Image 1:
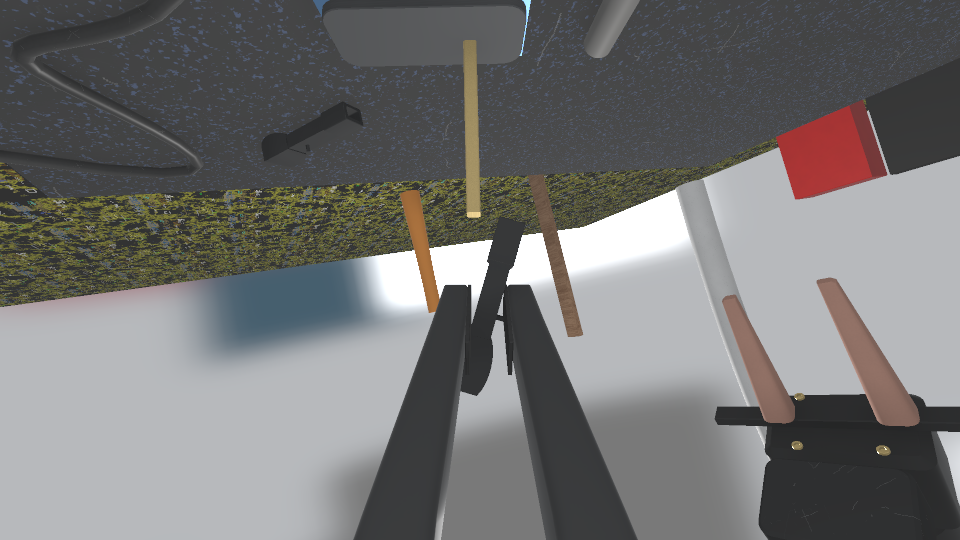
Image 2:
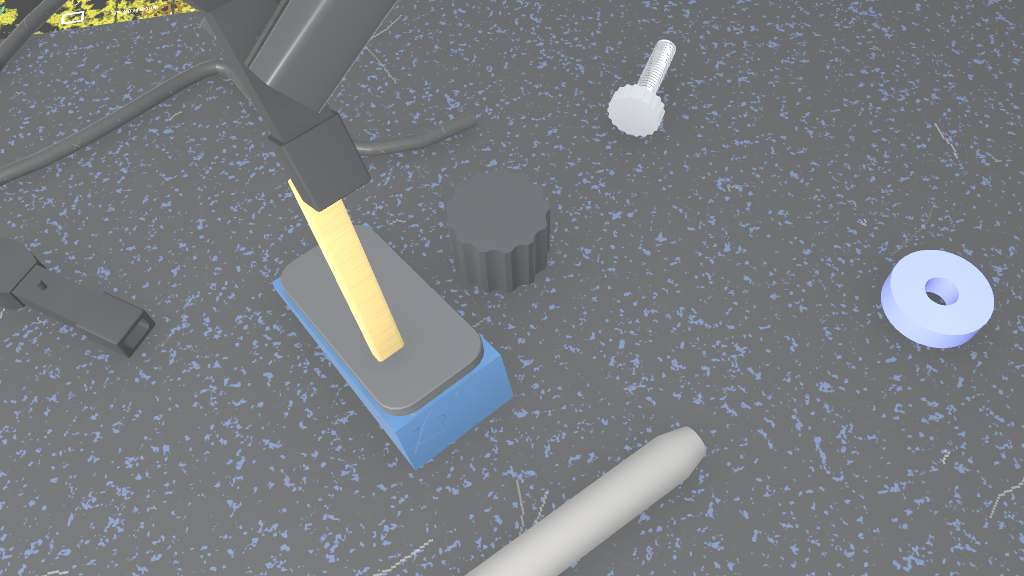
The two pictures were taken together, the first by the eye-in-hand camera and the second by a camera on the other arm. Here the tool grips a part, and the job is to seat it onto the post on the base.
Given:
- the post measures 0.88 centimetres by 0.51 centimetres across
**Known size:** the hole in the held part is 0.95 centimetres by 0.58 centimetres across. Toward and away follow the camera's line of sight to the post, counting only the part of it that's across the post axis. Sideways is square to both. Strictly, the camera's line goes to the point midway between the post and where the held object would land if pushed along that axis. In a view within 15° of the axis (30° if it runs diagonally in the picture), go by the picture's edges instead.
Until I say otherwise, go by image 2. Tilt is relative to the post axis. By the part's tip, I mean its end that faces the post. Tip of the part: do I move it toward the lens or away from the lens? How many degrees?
Away from the lens, 17°
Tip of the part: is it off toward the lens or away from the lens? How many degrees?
Toward the lens, 17°
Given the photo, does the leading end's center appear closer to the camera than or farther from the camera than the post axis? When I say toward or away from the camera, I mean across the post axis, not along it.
closer
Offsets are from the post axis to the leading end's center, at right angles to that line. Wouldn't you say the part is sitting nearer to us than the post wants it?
Yes
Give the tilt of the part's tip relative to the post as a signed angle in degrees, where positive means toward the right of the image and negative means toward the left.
+4°
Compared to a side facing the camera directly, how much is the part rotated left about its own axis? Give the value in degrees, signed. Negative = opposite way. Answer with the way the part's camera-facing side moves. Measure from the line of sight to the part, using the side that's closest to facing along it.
-12
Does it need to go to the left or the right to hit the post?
left
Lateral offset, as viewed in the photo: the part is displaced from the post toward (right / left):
Right
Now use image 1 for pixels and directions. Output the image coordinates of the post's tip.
(473, 214)
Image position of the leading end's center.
(511, 223)
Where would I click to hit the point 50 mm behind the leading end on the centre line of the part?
(474, 354)
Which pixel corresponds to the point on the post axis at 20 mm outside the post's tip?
(474, 267)
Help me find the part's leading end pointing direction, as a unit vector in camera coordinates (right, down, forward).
[0.27, -0.96, 0.09]
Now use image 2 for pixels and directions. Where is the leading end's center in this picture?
(337, 190)
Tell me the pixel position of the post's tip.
(308, 176)
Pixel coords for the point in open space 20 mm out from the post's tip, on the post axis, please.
(275, 104)
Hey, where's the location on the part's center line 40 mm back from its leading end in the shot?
(241, 11)
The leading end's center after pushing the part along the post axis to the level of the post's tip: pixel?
(343, 203)
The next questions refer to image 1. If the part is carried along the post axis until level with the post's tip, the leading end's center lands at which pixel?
(510, 213)
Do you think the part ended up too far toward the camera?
Yes
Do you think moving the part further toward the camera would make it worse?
Yes
